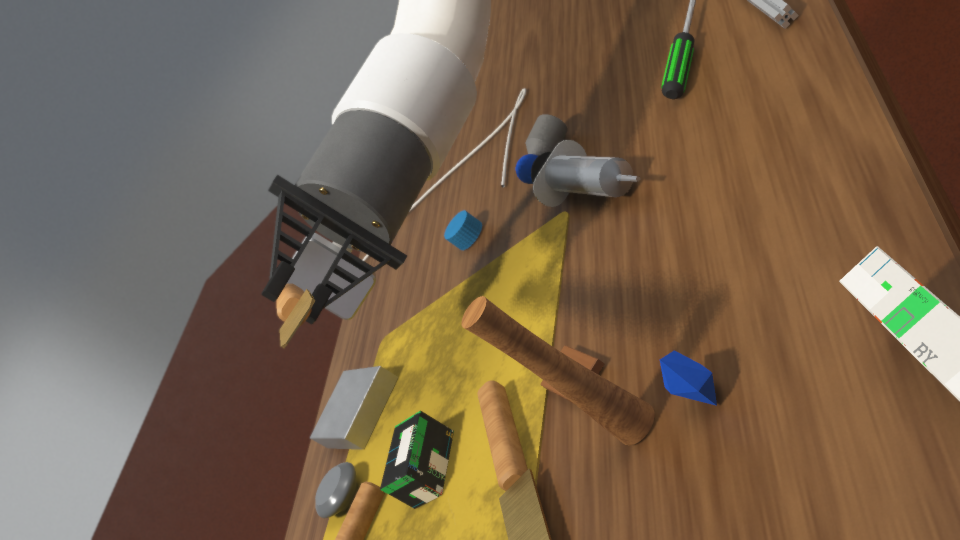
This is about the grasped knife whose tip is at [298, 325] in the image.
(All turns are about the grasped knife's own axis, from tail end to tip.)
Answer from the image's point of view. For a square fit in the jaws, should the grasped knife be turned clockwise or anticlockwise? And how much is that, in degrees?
anticlockwise, 1°
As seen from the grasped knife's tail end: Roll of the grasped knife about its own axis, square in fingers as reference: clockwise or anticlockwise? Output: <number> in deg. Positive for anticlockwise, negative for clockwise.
1
